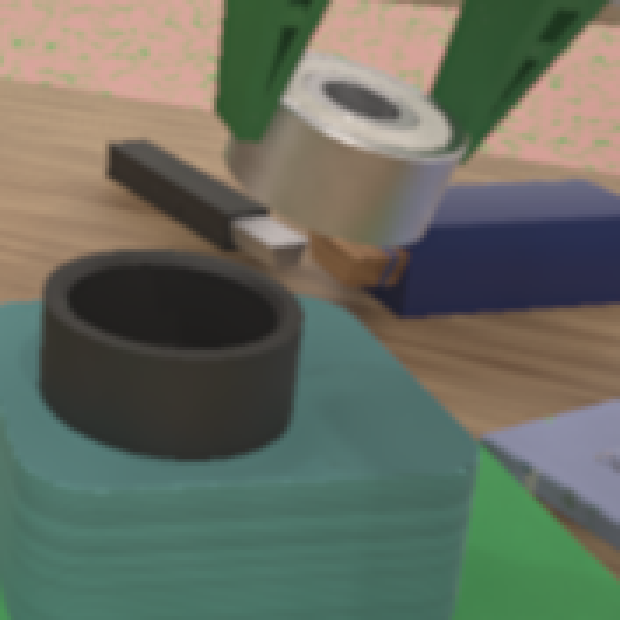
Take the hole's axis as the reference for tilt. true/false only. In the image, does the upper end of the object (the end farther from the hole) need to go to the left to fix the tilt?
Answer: true
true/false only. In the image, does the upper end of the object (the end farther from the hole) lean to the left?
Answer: false
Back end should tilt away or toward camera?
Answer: away
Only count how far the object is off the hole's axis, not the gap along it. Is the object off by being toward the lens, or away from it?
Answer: Away from the lens, 10 mm.
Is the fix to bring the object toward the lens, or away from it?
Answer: Toward the lens, 10 mm.
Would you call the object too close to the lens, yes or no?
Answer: No
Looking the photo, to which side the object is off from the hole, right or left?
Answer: Right
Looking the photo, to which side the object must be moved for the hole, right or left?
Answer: Left
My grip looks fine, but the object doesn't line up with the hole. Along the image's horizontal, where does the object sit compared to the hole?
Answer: To the right of it.
